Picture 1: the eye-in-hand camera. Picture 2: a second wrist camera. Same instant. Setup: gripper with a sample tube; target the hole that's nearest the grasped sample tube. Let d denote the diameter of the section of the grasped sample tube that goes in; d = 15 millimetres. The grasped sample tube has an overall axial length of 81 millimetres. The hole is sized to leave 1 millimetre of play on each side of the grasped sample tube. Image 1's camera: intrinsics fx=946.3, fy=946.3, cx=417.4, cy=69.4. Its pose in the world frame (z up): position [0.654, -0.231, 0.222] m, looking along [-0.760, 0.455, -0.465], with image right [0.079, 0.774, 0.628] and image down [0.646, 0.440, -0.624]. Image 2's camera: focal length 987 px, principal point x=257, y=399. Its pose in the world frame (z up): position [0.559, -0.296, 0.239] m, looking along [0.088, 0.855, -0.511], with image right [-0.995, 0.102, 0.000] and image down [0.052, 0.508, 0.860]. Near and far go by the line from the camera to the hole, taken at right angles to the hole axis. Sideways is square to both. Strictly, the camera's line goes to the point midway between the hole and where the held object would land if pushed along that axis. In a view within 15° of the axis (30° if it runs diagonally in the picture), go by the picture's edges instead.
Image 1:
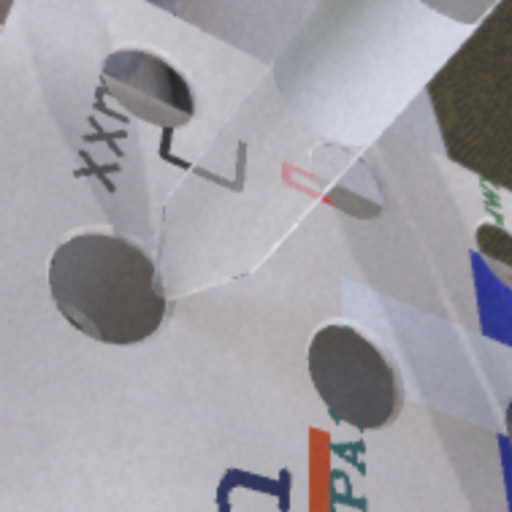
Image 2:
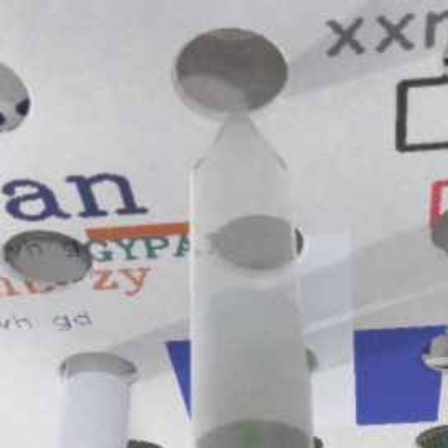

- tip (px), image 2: x=237, y=120
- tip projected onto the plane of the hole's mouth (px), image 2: x=237, y=109
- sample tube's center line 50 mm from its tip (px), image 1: x=378, y=36

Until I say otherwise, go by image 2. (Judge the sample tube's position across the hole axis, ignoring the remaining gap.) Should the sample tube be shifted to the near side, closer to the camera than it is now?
Yes
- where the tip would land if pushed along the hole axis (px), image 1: x=156, y=297
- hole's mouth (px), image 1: x=113, y=282
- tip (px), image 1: x=165, y=288
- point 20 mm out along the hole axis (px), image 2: x=229, y=175

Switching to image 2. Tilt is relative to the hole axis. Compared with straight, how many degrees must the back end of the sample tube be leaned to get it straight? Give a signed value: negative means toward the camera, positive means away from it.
+2°

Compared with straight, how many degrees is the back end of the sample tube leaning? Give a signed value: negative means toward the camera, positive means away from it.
-2°

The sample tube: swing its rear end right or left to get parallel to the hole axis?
left

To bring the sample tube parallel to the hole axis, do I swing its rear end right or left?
left
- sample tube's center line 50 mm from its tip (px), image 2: x=249, y=386
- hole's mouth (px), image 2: x=231, y=77
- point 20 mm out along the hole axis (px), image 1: x=190, y=198
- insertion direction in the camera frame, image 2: [0.00, -0.86, 0.51]
